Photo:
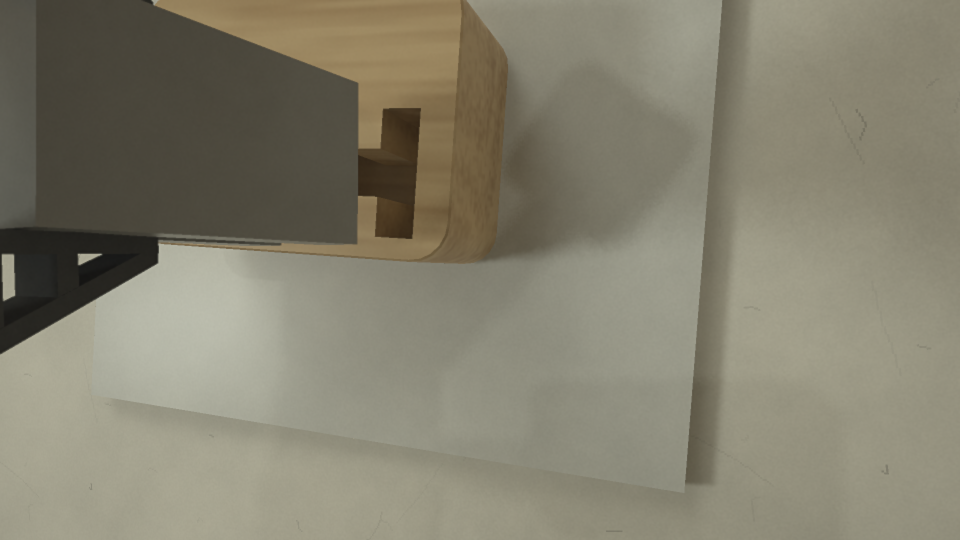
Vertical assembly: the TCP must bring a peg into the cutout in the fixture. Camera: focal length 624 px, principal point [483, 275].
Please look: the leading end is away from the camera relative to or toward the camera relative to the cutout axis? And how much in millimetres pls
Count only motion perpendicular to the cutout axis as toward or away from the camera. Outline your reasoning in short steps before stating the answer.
Leading end at [301, 169], cutout at [358, 172]
Gap along the axis ≈ 25.0 mm
Pushed straight in, it lands at [362, 186]
Its miss has a component of 7.9 px toward the camera
Scale that way ≈ 3.84 px/mm
Offset = 7.9 / 3.84 = 2.1 mm
So: toward, 2.1 mm

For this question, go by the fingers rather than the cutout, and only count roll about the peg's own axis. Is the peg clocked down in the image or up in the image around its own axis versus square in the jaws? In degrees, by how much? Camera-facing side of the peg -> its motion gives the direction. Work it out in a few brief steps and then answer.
Across its leading end, its midline runs from [300, 245] to [301, 93]
Square in the fingers, that would run from [300, 245] to [301, 93]
So it's rolled about 0°
So: 0°

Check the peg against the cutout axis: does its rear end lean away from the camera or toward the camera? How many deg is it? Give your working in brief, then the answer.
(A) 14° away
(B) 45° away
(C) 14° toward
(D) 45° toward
If it were straight, the peg would be seen about 34° from end-on
It's seen about 48° from end-on
Its rear end leans 48 - 34 = 14° away from the camera, so its leading end points toward the camera
So: A

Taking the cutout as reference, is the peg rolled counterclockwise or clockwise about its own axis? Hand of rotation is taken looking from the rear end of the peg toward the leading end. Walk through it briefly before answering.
Across its leading end, its midline runs from [300, 245] to [301, 93]
Matched to the cutout, that would run from [297, 245] to [304, 93]
So it's rolled about 3° counterclockwise
So: counterclockwise

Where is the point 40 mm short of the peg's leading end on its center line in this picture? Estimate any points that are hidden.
[82, 129]

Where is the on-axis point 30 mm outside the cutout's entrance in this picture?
[280, 147]

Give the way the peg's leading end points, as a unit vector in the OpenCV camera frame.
[0.51, 0.00, 0.86]

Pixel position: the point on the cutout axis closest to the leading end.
[296, 152]

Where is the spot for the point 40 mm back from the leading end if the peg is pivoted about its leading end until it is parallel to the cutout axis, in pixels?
[130, 122]
